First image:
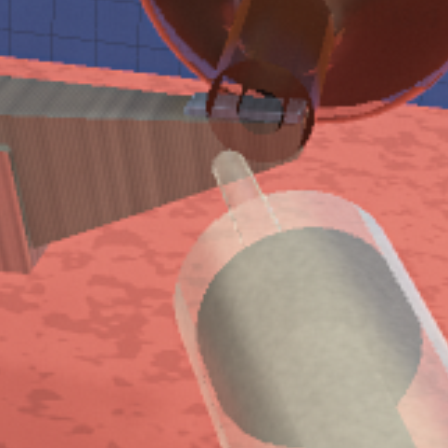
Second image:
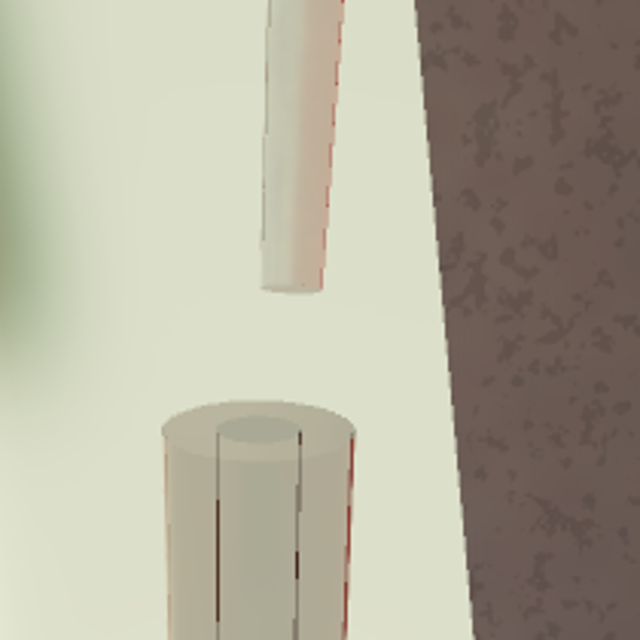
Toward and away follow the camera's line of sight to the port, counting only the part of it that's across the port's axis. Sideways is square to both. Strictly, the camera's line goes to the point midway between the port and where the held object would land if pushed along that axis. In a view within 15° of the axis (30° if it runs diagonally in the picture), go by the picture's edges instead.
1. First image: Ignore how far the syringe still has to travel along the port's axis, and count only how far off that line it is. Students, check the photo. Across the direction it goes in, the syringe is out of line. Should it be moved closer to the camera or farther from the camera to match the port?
Closer
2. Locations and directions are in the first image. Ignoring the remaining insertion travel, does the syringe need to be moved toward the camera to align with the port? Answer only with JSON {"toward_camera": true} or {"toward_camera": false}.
{"toward_camera": true}
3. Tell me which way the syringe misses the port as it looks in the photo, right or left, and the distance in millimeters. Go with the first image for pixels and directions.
Left, 1 millimeter
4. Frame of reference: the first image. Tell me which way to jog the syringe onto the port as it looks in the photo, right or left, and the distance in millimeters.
Right, 1 millimeter
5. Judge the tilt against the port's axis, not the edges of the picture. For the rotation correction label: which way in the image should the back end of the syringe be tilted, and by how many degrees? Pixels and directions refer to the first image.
Left, 21°
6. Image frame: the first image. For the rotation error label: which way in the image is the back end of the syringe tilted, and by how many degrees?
Right, 21°
